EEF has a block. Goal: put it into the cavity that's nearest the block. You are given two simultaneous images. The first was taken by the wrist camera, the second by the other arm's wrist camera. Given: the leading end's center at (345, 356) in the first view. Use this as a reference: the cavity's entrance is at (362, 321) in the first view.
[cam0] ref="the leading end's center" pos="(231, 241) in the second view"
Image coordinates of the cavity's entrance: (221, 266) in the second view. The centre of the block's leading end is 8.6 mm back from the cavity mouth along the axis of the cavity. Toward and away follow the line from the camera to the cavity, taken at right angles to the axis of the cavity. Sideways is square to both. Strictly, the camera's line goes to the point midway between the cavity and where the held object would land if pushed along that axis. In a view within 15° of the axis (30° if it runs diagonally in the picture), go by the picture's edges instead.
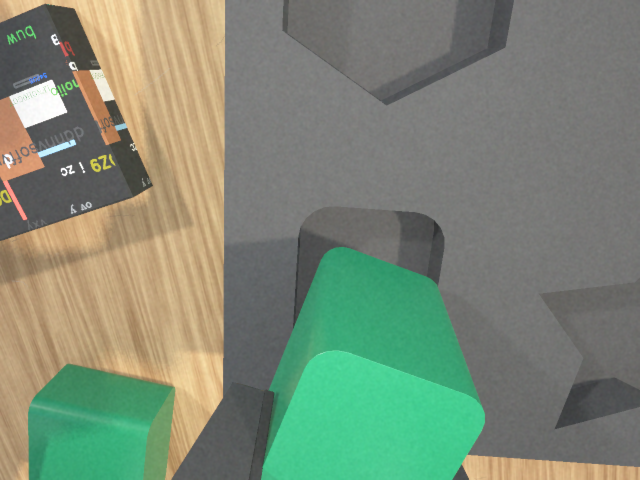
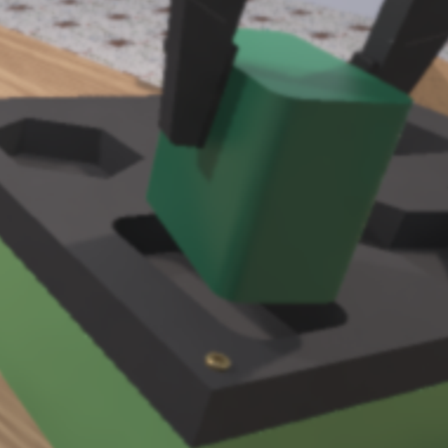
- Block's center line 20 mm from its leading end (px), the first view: (344, 420)
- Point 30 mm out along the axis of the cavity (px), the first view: (372, 408)
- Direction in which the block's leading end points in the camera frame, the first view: [0.06, -0.34, 0.94]
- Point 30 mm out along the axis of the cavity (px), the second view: (264, 134)
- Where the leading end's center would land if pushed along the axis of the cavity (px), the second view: (220, 277)
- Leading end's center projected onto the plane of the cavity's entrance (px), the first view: (344, 335)
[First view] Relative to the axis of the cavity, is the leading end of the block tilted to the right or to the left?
Right
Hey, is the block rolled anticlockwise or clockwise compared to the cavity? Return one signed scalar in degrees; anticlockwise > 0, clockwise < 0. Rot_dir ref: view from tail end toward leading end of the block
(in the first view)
-16.3
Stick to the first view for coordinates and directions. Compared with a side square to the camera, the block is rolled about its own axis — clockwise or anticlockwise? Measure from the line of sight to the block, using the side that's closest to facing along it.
Clockwise
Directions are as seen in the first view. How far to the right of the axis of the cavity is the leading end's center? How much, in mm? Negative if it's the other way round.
-4
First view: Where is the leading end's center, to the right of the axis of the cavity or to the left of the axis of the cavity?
Left
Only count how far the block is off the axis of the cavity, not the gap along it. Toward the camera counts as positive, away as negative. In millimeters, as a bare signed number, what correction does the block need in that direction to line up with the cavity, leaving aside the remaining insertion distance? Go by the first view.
3
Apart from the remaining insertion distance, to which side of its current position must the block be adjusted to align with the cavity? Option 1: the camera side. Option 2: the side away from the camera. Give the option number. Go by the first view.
1
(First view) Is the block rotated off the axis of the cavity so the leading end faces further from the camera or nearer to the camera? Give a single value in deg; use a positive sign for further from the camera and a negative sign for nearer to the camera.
0.4
